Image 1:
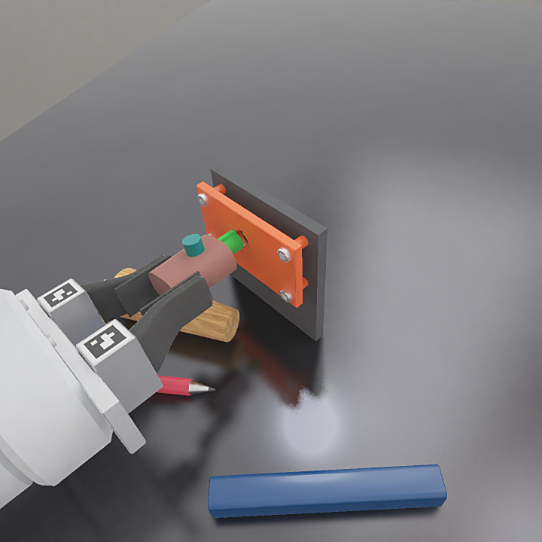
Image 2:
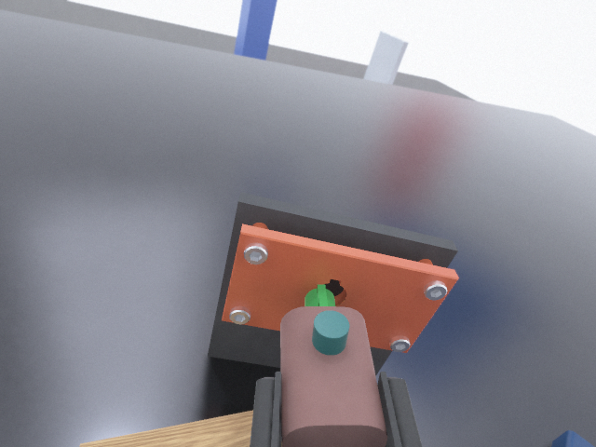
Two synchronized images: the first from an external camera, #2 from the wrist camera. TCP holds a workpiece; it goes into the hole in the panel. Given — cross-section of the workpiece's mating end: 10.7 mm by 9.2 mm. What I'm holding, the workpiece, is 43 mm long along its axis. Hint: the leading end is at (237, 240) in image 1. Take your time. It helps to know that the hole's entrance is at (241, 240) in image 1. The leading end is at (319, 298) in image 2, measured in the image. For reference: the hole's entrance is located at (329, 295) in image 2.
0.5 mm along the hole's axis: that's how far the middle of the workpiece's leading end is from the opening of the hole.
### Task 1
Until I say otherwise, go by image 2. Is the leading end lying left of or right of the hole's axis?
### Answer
left

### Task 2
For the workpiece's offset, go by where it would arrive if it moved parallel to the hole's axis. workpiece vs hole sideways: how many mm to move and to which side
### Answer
3.2 mm, right

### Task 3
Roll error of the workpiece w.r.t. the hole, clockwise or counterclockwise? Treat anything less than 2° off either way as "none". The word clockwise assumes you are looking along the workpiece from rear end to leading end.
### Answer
counterclockwise

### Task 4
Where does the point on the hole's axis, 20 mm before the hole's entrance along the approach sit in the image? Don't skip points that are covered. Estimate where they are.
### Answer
(334, 349)

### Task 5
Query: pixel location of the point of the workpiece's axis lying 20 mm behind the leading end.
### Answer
(325, 352)

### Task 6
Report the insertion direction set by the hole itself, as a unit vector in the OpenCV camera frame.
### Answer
[0.00, -0.58, 0.82]

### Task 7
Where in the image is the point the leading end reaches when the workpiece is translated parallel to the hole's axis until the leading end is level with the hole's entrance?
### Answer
(319, 297)

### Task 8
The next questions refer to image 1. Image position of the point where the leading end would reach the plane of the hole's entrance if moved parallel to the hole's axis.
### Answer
(237, 239)
